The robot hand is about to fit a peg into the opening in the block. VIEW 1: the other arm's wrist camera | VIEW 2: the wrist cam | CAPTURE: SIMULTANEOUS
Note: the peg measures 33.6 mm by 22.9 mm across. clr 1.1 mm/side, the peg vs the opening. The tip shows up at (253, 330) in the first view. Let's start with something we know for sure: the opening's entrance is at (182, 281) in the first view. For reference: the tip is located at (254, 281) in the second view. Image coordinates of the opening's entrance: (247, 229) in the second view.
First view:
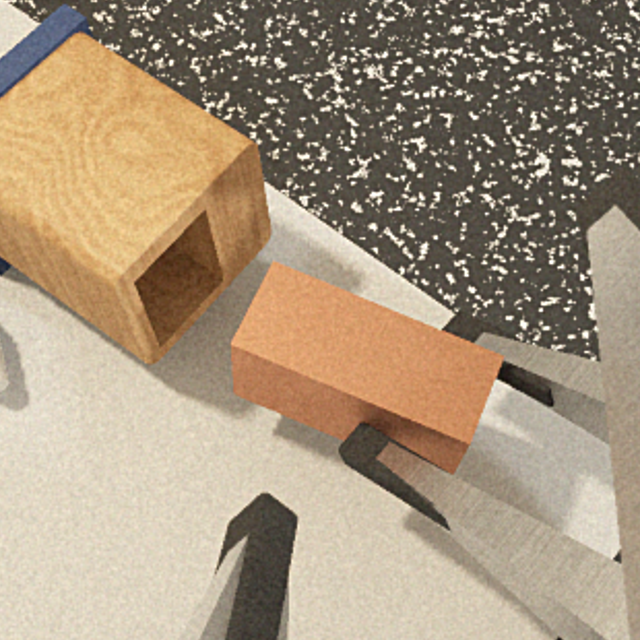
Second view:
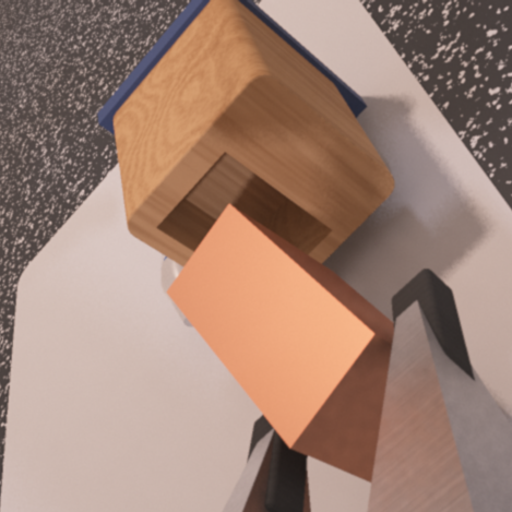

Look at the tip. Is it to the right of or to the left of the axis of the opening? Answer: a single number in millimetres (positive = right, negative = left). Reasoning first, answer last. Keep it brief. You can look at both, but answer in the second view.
Tip at (254, 281), opening at (247, 229)
Gap along the axis ≈ 23.8 mm
Pushed straight in, it lands at (236, 225)
Its miss has a component of 9.0 px left
Scale that way ≈ 4.13 px/mm
Offset = 9.0 / 4.13 = 2.2 mm
Answer: -2.2
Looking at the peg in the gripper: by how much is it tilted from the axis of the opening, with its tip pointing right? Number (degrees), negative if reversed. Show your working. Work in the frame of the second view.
Tip at (254, 281)
50 mm back along its center line: (371, 400)
If it were straight, that would be at (305, 441)
The difference has a component of 76.3 px right
At about 5.63 px/mm, that's 76.3 / 5.63 = 13.6 mm
Its tail end leans asin(13.6 / 50) = 16° that way, so its tip points left
Answer: -16
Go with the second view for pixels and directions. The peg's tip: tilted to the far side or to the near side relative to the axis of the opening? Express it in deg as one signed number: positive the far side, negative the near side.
3
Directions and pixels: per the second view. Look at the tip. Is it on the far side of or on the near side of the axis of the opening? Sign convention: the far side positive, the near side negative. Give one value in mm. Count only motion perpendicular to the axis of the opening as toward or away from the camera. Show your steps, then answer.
The second view: tip at (254, 281), opening at (247, 229)
The first view: tip at (253, 330), opening at (182, 281)
Let g be the gap along the axis, d the offset away from the second view's camera, and s the offset to the right in the second view
s ≈ -2.2 mm
In the second view it looks 11.4 mm out along the axis: 0.55 g + 0.84 d + 0.01 s = 11.4
In the first view it looks 20.4 mm out along the axis: 0.91 g + 0.27 d + 0.32 s = 20.4
Solving: g = 23.8 mm, d = -2.0 mm
Answer: -2.0
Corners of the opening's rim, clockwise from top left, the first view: (205, 208), (224, 279), (160, 348), (133, 282)
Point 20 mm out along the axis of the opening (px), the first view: (244, 324)
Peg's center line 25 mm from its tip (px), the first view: (348, 370)
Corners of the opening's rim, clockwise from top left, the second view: (224, 151), (332, 230), (266, 297), (156, 227)
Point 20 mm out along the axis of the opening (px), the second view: (262, 275)
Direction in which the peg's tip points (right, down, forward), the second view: [-0.49, -0.44, 0.75]
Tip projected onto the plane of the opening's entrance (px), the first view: (178, 278)
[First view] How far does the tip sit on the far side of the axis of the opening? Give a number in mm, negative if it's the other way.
-2.9
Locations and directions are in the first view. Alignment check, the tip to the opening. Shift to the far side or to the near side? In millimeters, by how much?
Far side, 2.9 mm
